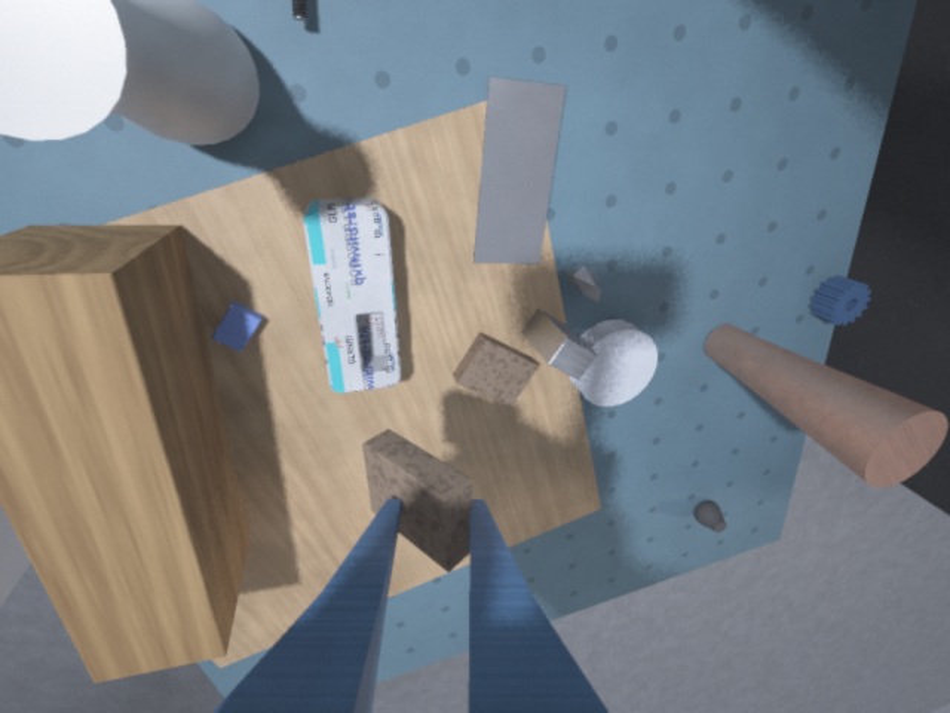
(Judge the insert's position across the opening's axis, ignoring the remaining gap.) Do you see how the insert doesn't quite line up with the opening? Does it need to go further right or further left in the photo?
It needs to go further right.
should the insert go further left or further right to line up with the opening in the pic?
further right
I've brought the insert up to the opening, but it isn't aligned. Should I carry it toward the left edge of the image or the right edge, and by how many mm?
The right edge, 4 mm
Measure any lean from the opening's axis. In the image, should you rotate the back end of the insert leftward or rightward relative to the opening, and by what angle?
Leftward, 33°
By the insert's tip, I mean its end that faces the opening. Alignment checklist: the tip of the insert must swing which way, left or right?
right
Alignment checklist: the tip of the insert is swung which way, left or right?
left
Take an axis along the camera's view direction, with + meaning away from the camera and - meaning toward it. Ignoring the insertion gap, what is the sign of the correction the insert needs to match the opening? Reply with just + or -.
-
